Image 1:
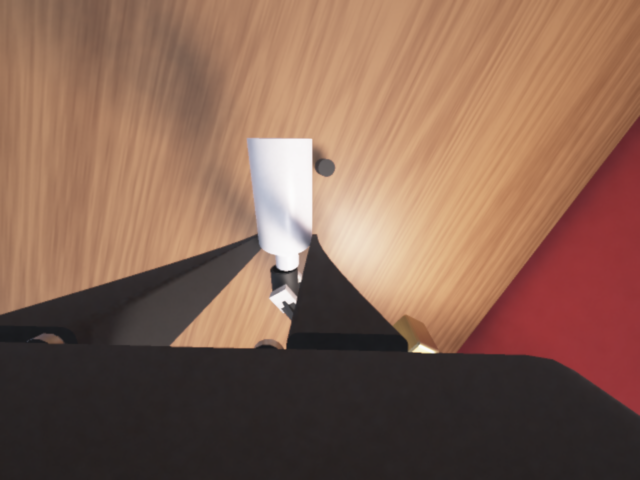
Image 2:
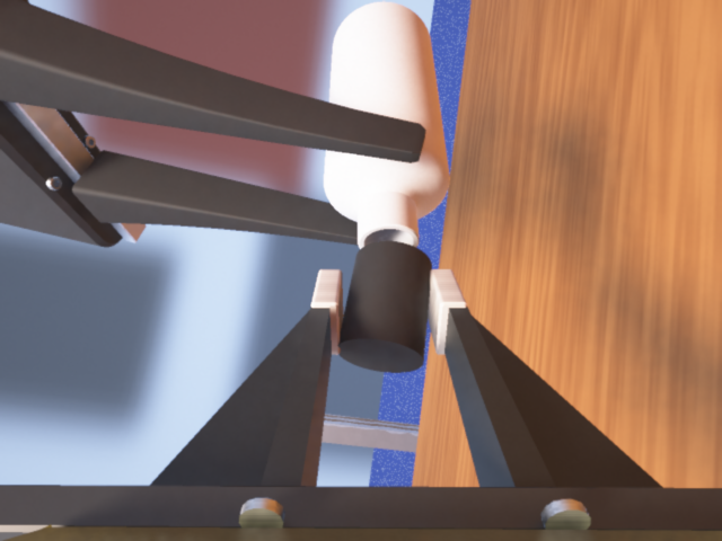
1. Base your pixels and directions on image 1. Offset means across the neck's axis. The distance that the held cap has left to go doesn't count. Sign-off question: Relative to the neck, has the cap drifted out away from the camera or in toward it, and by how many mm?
Out away from the camera, 2.0 mm

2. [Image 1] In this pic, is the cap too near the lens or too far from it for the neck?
Too far

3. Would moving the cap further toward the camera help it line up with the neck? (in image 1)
Yes

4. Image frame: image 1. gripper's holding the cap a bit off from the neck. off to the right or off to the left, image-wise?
to the left

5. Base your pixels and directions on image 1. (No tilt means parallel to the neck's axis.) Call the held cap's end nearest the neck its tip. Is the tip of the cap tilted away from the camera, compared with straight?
Yes

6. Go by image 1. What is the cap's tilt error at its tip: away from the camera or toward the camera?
The tip is off by 9° away from the camera.
